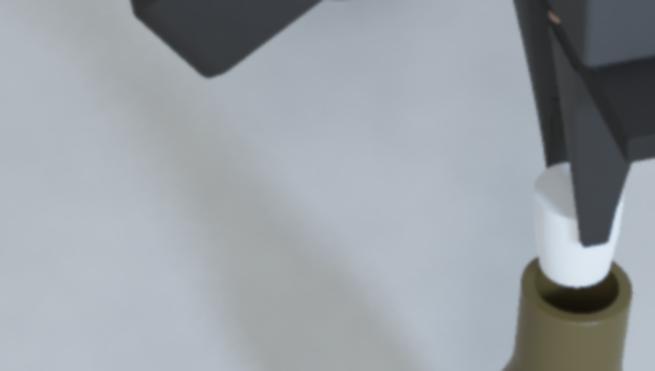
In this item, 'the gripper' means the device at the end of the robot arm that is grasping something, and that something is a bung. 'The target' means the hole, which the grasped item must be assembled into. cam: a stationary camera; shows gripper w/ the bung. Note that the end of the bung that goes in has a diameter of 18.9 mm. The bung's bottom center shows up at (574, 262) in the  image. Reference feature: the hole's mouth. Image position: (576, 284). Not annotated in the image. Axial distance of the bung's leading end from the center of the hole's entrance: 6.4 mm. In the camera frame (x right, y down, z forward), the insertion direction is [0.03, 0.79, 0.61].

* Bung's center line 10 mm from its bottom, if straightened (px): (578, 231)
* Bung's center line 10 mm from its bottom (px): (576, 230)

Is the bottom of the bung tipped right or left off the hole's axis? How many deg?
Right, 2.6°
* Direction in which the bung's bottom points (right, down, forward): [0.07, 0.80, 0.60]

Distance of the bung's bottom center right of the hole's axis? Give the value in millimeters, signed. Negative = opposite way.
-1.1

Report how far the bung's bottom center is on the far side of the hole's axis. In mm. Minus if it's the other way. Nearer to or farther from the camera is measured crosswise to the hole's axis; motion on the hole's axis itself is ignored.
0.4

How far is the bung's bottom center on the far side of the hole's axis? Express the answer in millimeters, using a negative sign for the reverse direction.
0.4
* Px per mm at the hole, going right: 4.4
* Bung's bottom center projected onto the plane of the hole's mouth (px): (572, 282)
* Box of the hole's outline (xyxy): [534, 255, 619, 314]
